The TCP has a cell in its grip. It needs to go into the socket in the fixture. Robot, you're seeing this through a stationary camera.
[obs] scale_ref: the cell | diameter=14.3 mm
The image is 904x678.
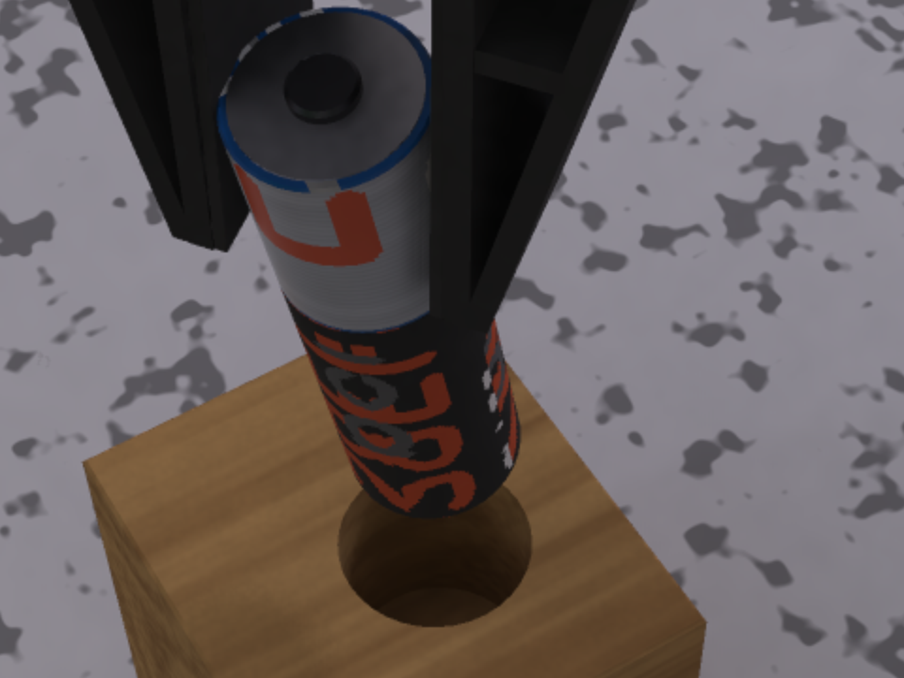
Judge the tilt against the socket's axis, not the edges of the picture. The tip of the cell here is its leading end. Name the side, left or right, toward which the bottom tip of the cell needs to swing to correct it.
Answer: left
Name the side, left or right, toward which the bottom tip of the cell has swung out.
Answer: right
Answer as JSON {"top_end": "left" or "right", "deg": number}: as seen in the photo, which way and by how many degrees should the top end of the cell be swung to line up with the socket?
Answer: {"top_end": "right", "deg": 7.0}
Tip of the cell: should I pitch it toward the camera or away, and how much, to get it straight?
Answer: Toward, 7.9°
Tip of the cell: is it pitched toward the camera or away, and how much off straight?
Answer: Away, 7.9°
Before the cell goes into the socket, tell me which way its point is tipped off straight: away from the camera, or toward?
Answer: Away
